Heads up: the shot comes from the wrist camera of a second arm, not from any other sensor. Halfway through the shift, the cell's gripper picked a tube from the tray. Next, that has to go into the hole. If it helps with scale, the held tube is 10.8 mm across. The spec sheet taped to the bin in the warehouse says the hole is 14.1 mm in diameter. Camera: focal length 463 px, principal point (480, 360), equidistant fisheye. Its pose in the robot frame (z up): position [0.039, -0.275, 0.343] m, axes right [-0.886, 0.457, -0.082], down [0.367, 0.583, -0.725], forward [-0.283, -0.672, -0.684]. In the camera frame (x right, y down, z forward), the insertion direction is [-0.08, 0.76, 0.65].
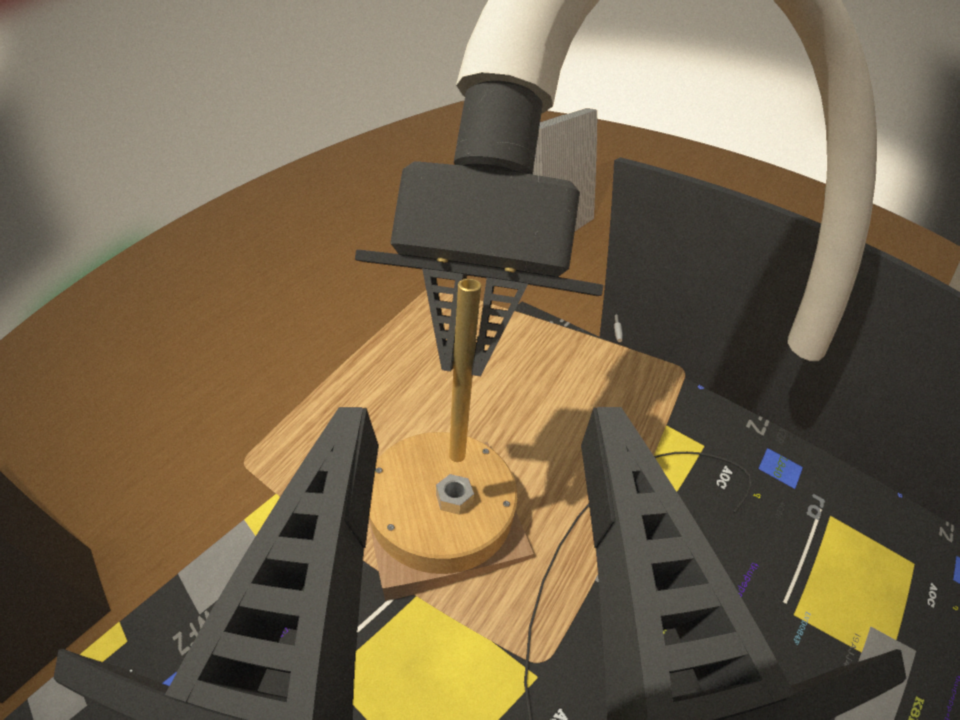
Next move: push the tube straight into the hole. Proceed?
Yes. It's lined up and straight, so slide it straight in.
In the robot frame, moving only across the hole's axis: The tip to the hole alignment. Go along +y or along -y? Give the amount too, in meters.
0.001 m +y
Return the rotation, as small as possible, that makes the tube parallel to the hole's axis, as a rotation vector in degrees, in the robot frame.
[0, 0, 0]
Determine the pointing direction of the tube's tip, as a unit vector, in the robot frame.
[0.17, -0.03, -0.99]
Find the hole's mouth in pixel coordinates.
(454, 489)
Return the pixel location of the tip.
(457, 455)
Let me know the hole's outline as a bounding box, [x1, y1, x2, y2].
[445, 481, 464, 497]
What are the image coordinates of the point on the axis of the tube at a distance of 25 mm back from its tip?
(458, 430)
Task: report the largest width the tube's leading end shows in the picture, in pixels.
17
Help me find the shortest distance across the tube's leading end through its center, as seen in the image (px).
13
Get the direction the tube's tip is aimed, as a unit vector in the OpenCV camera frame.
[-0.08, 0.76, 0.65]
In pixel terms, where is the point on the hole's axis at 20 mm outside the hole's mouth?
(456, 472)
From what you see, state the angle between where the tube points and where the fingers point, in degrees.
32
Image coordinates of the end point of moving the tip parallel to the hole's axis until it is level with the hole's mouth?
(454, 488)
